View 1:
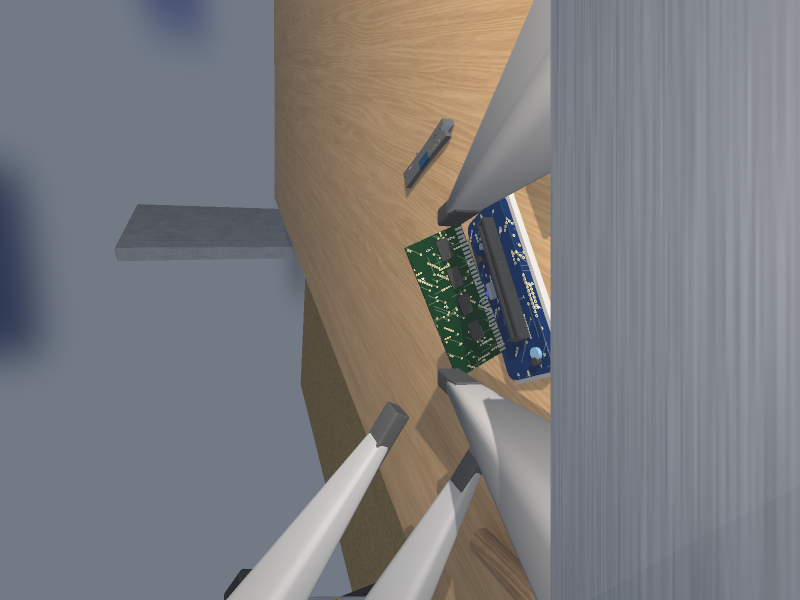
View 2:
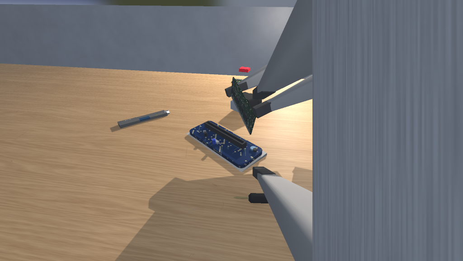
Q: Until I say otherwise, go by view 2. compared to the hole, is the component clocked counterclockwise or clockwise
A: clockwise
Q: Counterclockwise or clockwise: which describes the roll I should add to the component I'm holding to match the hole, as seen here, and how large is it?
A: Counterclockwise, 24°.
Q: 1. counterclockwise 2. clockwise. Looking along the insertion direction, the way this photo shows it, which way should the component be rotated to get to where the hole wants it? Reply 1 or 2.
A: 1
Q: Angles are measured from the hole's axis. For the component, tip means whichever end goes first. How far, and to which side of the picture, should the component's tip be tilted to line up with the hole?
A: 7° to the right
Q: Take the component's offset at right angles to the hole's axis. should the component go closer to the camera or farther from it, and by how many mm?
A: closer to the camera, 3.8 mm
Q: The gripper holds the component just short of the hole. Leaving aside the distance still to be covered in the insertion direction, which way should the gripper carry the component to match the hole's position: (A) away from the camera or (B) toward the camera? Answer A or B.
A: B
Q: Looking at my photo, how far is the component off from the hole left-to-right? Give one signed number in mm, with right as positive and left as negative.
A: +21.8 mm
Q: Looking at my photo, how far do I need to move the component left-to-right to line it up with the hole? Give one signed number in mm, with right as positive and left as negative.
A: -21.8 mm
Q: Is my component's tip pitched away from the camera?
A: Yes.
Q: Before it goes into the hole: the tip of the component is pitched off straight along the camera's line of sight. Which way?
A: Away from the lens
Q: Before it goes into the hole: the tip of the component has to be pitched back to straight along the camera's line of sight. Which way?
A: Toward the lens
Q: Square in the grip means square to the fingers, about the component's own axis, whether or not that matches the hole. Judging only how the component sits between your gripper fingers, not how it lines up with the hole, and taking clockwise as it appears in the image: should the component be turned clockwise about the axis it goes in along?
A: No
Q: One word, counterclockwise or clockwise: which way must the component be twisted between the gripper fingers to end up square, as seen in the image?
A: counterclockwise
